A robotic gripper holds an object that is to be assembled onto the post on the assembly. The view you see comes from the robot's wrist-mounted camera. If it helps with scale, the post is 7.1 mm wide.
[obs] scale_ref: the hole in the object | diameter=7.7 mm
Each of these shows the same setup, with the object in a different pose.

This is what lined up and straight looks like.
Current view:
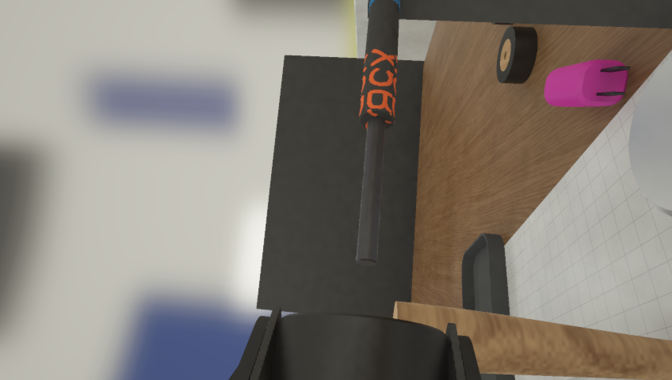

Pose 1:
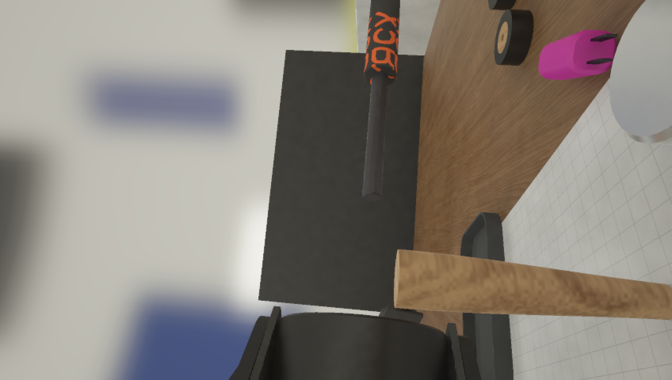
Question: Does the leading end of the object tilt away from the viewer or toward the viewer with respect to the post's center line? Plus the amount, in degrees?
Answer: 0°

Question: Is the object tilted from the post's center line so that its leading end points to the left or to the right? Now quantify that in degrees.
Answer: 0°

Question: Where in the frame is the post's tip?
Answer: (371, 197)

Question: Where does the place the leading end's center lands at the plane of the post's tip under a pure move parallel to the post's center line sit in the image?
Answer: (371, 195)

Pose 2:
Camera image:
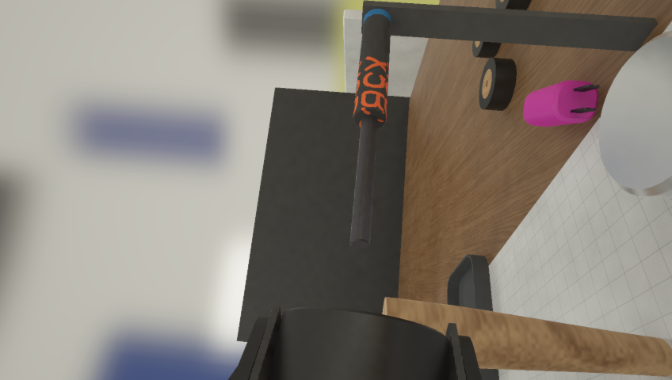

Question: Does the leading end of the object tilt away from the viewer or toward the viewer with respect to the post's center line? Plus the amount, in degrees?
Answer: toward, 4°

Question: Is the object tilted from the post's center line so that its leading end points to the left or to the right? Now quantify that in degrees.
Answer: right, 4°

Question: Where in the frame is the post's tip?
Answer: (359, 244)

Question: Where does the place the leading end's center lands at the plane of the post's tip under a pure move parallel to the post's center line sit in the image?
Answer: (369, 244)

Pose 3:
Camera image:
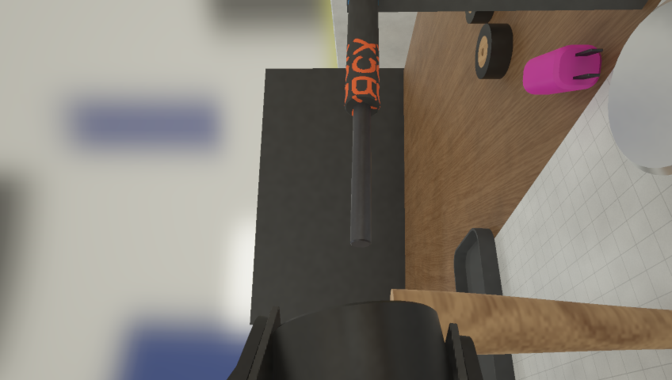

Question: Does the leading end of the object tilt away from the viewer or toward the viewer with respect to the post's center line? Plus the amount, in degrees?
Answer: away, 4°

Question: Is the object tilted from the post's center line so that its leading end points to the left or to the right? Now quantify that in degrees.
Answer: left, 9°

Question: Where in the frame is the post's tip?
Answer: (360, 244)

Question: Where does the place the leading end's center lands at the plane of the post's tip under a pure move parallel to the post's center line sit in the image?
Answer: (356, 248)

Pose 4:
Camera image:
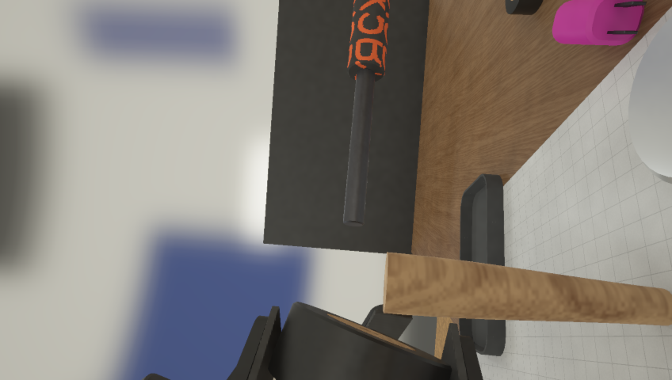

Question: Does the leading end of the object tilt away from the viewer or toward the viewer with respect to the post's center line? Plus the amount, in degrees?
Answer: toward, 1°

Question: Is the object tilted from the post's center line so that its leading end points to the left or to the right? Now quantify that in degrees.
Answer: right, 16°

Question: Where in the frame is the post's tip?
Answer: (353, 224)

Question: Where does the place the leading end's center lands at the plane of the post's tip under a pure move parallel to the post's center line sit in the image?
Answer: (377, 226)

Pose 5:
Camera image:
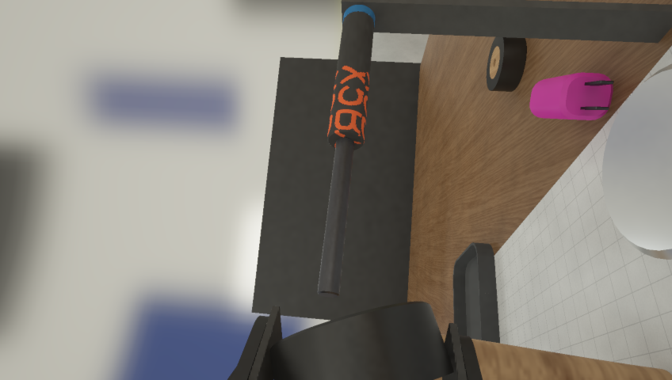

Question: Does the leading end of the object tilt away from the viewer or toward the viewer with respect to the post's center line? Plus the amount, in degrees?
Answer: away, 1°

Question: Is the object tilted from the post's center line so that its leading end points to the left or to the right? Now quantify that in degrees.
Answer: left, 21°

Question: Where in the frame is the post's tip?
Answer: (328, 295)

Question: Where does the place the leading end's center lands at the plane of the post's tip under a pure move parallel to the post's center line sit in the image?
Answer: (353, 298)

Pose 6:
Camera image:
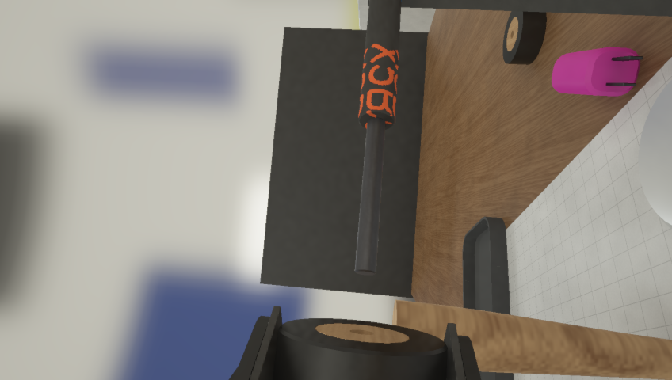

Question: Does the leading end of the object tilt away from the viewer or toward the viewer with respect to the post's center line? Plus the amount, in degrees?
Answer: toward, 13°

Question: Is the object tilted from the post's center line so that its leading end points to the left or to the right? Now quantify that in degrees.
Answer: 0°

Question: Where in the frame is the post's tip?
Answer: (365, 273)

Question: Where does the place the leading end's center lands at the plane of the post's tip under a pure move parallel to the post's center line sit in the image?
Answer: (366, 272)

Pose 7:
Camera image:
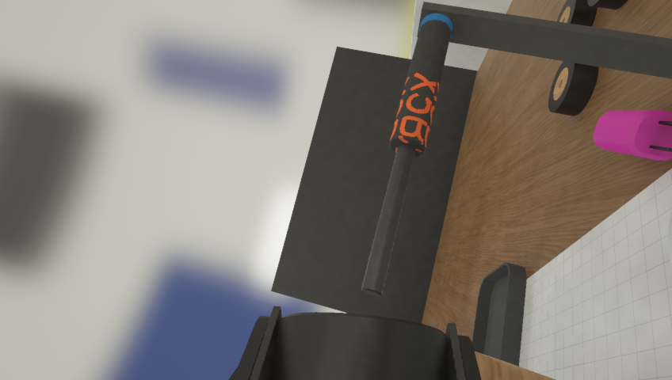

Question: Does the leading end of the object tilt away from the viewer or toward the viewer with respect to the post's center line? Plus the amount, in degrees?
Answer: away, 1°

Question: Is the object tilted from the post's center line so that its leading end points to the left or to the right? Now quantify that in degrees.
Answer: left, 10°

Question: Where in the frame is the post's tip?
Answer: (371, 293)

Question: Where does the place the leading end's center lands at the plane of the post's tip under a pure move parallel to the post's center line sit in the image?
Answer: (371, 290)
